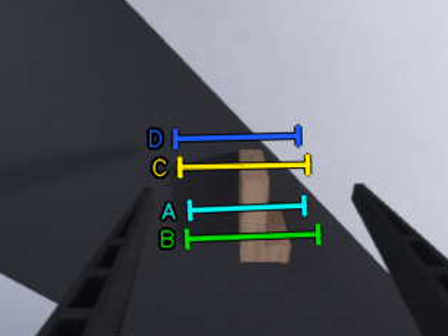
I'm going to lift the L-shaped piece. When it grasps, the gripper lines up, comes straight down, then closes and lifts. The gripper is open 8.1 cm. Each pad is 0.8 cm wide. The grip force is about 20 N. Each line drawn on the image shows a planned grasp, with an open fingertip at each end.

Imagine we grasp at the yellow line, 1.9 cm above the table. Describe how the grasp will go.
It's held firmly, and lifts cleanly.
